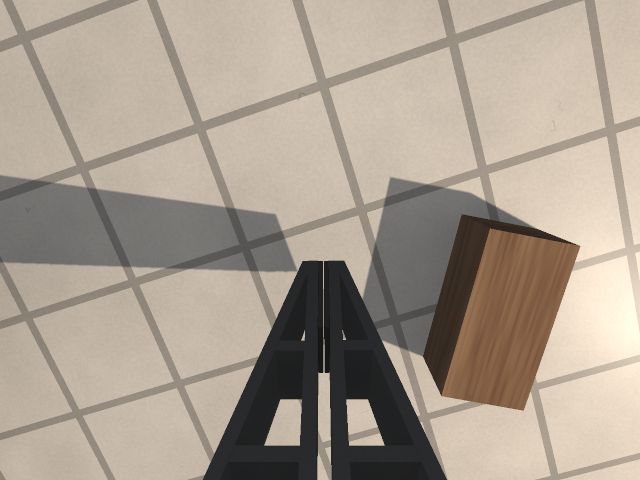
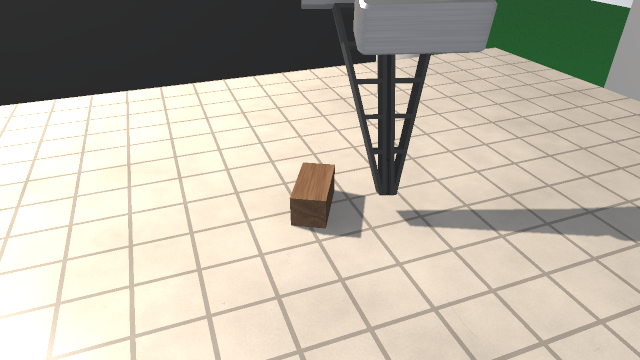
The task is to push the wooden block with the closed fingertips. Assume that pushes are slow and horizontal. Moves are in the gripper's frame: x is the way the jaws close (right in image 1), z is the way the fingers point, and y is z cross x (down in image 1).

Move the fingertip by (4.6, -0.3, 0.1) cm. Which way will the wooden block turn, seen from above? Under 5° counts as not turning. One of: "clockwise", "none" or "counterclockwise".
clockwise
